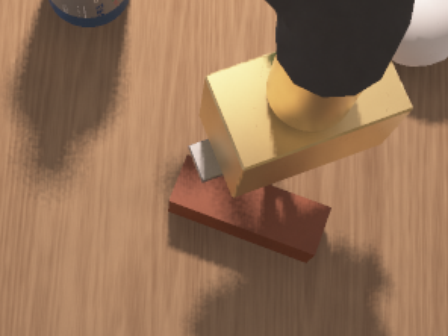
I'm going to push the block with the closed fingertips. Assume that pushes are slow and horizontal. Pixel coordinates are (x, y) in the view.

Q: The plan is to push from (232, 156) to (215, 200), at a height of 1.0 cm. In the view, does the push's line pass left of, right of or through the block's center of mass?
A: Left of it

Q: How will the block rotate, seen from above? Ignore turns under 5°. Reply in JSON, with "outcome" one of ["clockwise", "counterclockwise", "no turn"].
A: {"outcome": "counterclockwise"}
